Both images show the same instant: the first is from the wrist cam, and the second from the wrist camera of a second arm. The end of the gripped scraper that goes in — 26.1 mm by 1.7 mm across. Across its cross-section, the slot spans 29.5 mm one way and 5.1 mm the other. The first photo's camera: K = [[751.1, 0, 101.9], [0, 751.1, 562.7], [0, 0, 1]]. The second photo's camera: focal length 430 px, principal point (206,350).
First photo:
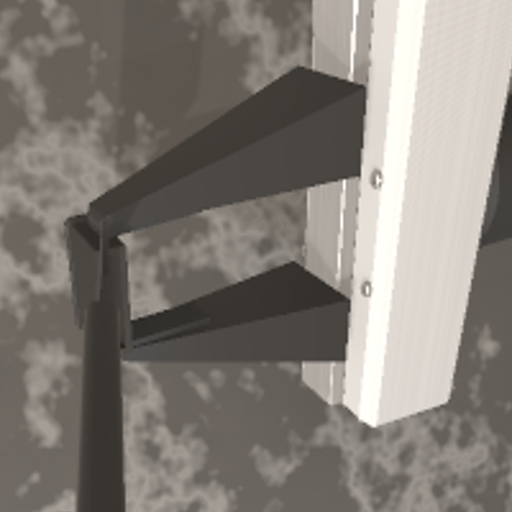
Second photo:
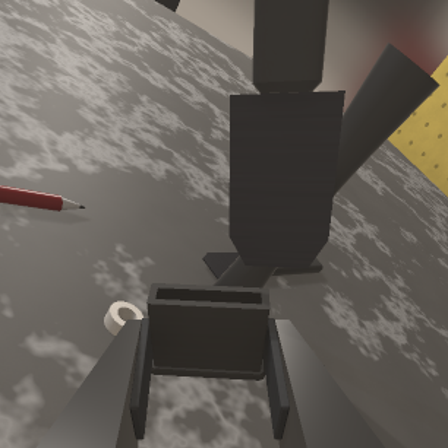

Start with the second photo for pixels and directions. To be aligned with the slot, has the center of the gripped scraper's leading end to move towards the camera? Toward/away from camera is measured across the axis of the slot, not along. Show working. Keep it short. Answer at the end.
The second photo: tip at (276,266), slot at (208,295)
The first photo: tip at (101,255), slot at (115,304)
Let g be the gap along the axis, d the offset away from the second photo's camera, and s the offset to the right in the second photo
s ≈ 17.9 mm
In the second photo it looks 8.3 mm out along the axis: 0.78 g + 0.62 d - 0.06 s = 8.3
In the first photo it looks -12.4 mm out along the axis: 0.48 g - 0.51 d - 0.71 s = -12.4
Solving: g = 7.2 mm, d = 6.1 mm
Answer: yes
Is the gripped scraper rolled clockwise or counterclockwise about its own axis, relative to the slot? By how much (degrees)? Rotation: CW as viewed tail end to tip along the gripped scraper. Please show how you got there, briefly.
Across its tip, its midline runs from (245,265) to (307,268)
Matched to the slot, that would run from (245,266) to (307,266)
So it's rolled about 9° clockwise
Answer: clockwise, 9 deg
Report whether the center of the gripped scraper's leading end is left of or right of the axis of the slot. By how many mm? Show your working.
Tip at (276,266), slot at (208,295)
Gap along the axis ≈ 7.2 mm
Pushed straight in, it lands at (273,287)
Its miss has a component of 63.3 px right
Scale that way ≈ 3.53 px/mm
Offset = 63.3 / 3.53 = 17.9 mm
Answer: right, 17.9 mm
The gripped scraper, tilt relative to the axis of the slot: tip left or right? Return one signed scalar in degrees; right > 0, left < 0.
3
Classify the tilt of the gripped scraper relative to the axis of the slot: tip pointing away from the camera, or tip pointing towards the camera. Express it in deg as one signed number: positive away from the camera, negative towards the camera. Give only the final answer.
-18
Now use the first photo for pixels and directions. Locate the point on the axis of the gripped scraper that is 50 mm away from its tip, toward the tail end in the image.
(100,346)
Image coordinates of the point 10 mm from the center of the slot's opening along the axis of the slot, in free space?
(125,317)
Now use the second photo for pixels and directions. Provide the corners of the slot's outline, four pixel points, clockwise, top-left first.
(158,287), (261,292), (261,304), (155,299)
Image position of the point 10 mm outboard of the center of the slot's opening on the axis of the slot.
(209,266)
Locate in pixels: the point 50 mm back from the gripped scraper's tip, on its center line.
(289,46)
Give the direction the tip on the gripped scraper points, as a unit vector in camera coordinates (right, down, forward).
[0.02, 0.89, 0.46]
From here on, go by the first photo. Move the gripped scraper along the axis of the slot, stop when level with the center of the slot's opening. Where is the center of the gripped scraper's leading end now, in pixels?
(93,247)
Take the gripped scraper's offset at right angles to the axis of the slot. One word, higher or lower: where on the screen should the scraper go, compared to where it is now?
lower
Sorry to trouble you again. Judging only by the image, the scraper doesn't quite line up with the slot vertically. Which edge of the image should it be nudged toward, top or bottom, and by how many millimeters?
Bottom, 17.6 mm
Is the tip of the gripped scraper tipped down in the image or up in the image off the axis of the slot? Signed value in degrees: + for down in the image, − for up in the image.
-4
